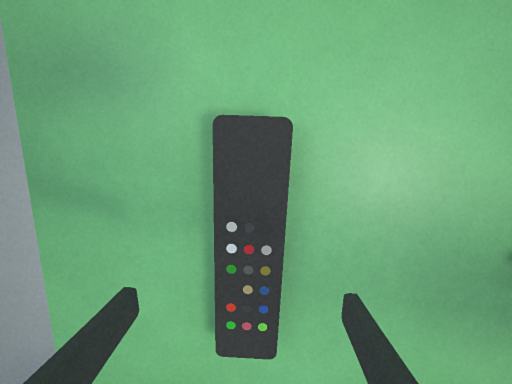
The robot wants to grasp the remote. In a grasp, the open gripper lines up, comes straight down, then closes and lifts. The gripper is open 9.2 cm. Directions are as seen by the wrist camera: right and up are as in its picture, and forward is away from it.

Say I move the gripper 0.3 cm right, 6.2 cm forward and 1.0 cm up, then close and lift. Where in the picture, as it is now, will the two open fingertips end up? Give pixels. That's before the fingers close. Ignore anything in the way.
(187, 245) and (313, 248)

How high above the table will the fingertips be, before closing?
1.0 cm

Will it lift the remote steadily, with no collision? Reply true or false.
true
